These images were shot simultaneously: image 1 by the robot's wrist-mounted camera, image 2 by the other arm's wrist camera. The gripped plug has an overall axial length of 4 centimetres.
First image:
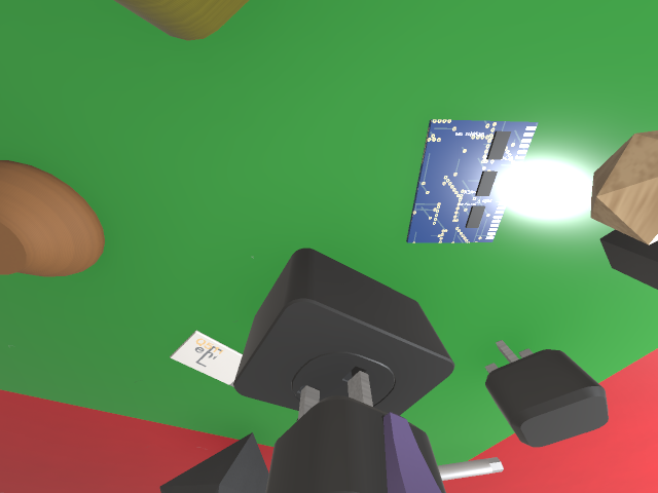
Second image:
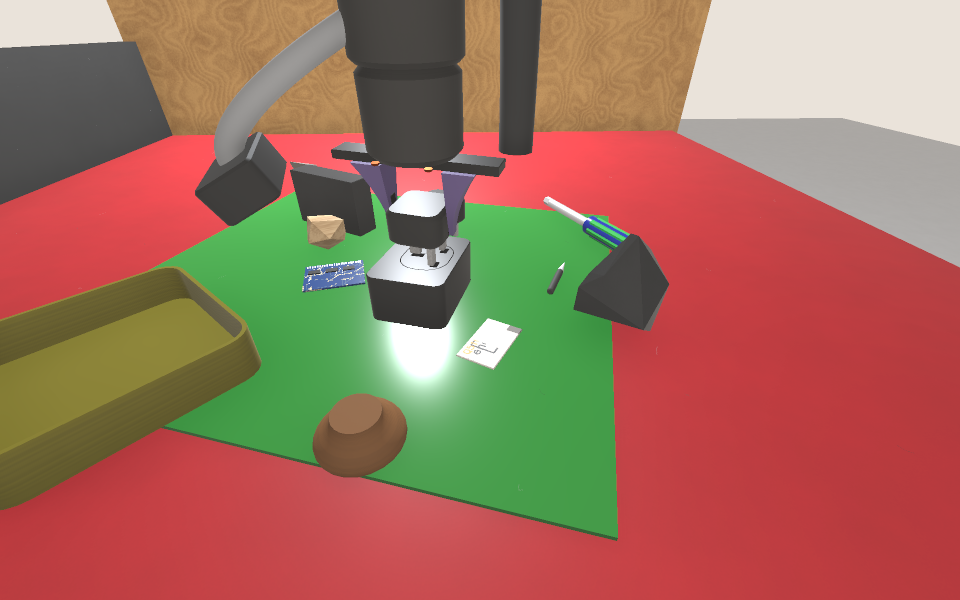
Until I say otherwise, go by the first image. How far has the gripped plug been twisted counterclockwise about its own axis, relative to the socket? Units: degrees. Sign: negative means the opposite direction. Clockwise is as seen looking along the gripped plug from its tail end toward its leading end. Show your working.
Across its leading end, its midline runs from [316, 374] to [374, 399]
Matched to the socket, that would run from [315, 374] to [375, 398]
So it's rolled about 2° clockwise
=> -2
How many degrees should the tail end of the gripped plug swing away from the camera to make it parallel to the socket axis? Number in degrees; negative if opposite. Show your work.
If it were straight, the gripped plug would be seen about 59° from end-on
It's seen about 57° from end-on
Its tail end leans 59 - 57 = 2° toward the camera, so its leading end points away from the camera
=> +2
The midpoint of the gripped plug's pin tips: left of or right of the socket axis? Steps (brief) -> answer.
Leading end at [346, 387], socket at [343, 385]
Gap along the axis ≈ 1.3 mm
Pushed straight in, it lands at [346, 383]
Its miss has a component of 2.4 px right
Scale that way ≈ 2.46 px/mm
Offset = 2.4 / 2.46 = 1.0 mm
=> right
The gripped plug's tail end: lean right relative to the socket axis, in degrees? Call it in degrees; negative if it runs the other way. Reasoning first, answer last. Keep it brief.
Leading end at [346, 387]
30 mm back along its center line: [352, 490]
If it were straight, that would be at [359, 491]
The difference has a component of 6.7 px left
At about 3.51 px/mm, that's 6.7 / 3.51 = 1.9 mm
Its tail end leans asin(1.9 / 30) = 4° that way, so its leading end points right
=> -4
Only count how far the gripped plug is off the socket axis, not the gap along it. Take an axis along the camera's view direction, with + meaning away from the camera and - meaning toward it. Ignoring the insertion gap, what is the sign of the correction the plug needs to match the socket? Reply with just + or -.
+
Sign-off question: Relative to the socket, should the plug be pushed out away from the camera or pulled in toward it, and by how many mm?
Out away from the camera, 1.0 mm
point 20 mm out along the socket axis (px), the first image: [350, 445]
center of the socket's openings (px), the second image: [427, 255]
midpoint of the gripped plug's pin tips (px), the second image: [425, 254]
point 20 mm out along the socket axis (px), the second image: [425, 230]
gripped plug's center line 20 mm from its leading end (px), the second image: [423, 229]
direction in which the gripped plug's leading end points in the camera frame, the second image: [0.00, 0.79, 0.62]
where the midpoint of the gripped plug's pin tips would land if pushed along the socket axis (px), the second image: [425, 255]
